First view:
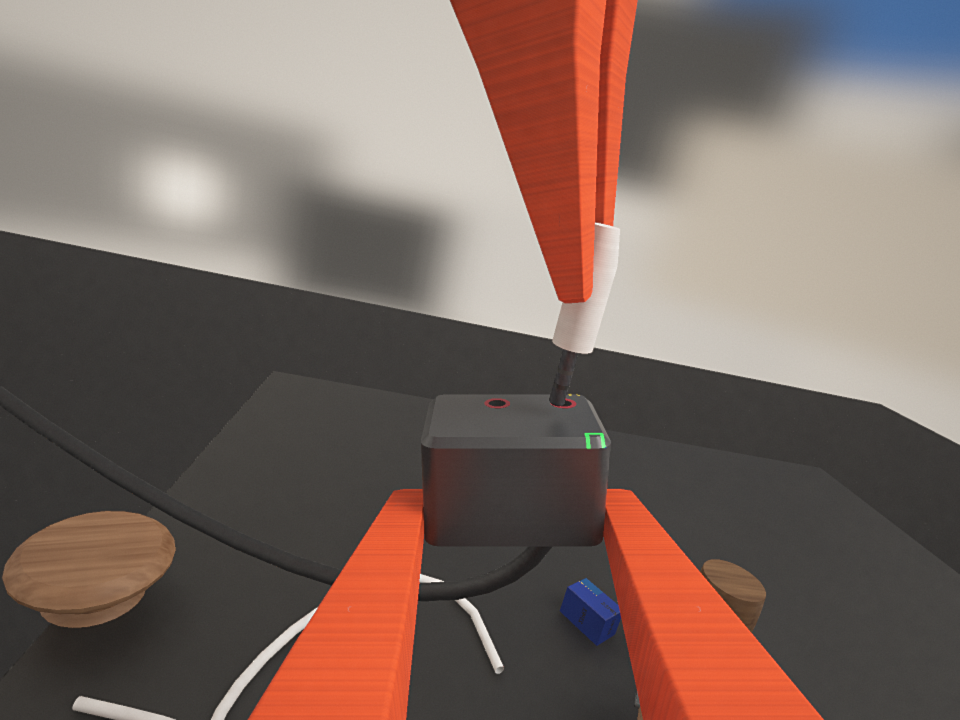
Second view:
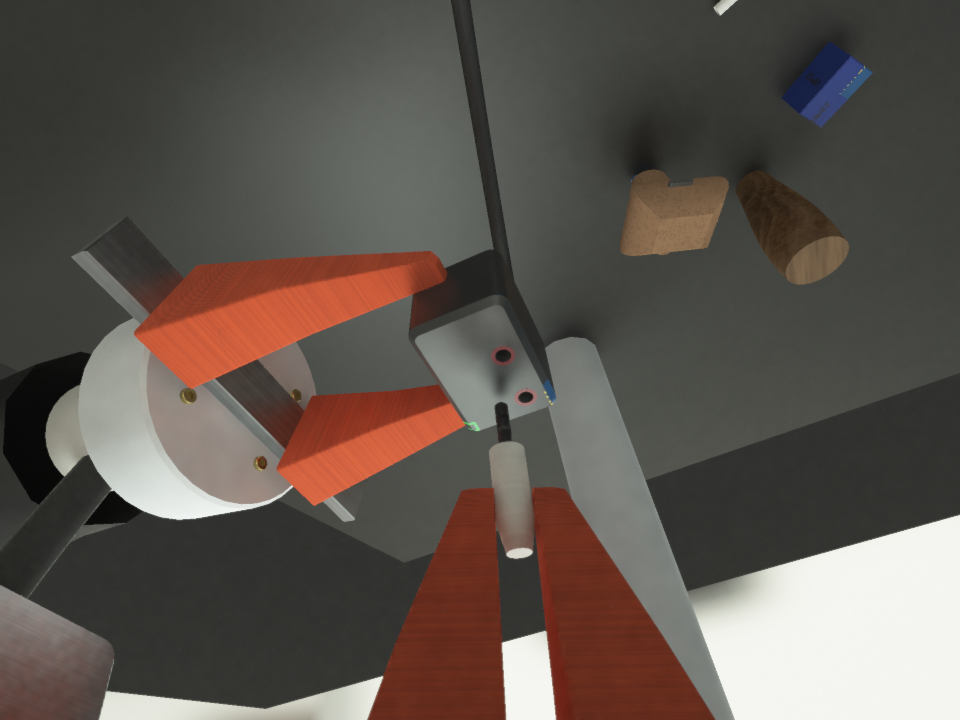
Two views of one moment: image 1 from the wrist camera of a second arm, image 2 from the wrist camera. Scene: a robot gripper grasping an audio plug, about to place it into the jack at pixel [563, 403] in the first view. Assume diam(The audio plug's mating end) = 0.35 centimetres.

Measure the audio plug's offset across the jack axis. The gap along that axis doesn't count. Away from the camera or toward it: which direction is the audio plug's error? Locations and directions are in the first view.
Toward the camera.
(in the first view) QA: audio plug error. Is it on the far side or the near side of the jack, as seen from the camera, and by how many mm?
Near side, 6.6 mm
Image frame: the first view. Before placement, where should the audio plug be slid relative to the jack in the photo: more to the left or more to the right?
It should be slid more to the right.
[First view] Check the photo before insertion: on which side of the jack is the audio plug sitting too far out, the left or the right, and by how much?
The left, 1.6 mm
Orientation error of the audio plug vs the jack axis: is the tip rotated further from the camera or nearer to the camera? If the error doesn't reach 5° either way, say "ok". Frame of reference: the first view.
ok
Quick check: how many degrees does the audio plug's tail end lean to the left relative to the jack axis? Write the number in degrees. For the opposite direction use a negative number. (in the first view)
-12
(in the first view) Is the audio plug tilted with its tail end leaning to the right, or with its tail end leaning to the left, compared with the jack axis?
right
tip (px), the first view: (555, 403)
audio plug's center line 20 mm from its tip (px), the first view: (579, 318)
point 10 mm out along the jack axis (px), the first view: (565, 362)
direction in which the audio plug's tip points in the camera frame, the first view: [-0.20, 0.92, 0.35]
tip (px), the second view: (500, 404)
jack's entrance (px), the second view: (525, 397)
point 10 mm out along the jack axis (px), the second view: (529, 423)
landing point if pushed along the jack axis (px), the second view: (500, 398)
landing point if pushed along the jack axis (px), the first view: (555, 414)
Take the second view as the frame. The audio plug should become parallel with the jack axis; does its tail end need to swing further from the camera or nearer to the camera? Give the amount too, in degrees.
nearer, 12°
